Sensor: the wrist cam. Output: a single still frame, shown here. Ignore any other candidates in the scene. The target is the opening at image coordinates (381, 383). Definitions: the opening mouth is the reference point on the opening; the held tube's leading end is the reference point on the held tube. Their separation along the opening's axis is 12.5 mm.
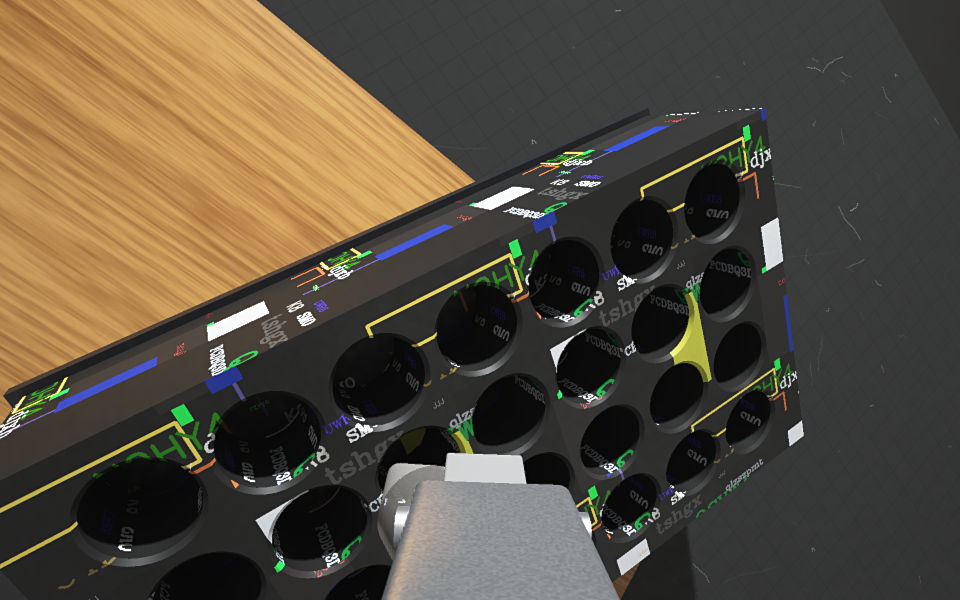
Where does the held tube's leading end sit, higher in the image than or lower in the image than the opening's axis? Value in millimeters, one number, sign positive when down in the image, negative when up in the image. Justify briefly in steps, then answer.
Leading end at x=397, y=473, opening at x=381, y=383
Gap along the axis ≈ 12.5 mm
Pushed straight in, it lands at x=383, y=450
Its miss has a component of 66.6 px down in the image
Scale that way ≈ 3.51 px/mm
Offset = 66.6 / 3.51 = 19.0 mm
So: 19.0
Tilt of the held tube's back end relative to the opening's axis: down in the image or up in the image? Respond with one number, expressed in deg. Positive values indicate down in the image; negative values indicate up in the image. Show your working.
Leading end at x=397, y=473
10 mm back along its center line: x=411, y=492
If it were straight, that would be at x=411, y=494
The difference has a component of 2.4 px up in the image
At about 3.82 px/mm, that's 2.4 / 3.82 = 0.6 mm
Its back end leans asin(0.6 / 10) = 3° that way, so its leading end points down in the image
So: -3
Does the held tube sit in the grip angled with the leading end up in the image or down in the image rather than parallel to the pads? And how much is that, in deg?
Down, 4 deg
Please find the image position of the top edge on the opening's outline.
x=379, y=337
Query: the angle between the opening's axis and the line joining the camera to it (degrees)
27 deg
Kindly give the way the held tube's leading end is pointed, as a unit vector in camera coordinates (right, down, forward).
[-0.44, -0.17, 0.88]
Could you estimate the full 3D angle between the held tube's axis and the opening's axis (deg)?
4 deg
